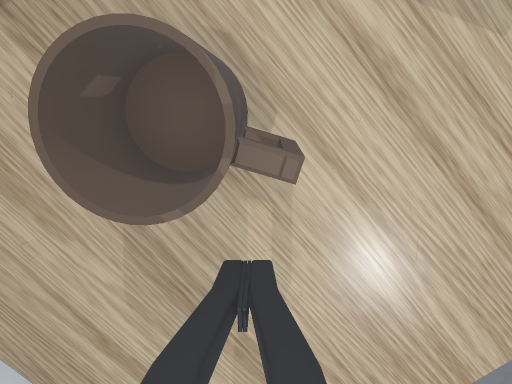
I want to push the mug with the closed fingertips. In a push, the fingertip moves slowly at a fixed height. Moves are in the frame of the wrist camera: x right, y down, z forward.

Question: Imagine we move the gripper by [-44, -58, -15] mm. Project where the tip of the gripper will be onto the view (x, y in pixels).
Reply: [141, 138]

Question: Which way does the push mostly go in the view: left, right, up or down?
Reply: up

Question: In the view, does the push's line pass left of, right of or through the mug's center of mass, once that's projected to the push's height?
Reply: Left of it

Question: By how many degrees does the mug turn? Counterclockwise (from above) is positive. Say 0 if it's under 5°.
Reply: -37

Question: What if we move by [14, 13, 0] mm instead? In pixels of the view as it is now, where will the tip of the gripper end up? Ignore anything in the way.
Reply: [277, 297]

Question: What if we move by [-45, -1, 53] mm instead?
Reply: [176, 249]

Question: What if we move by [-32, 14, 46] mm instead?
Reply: [195, 276]

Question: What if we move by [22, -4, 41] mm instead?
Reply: [286, 247]
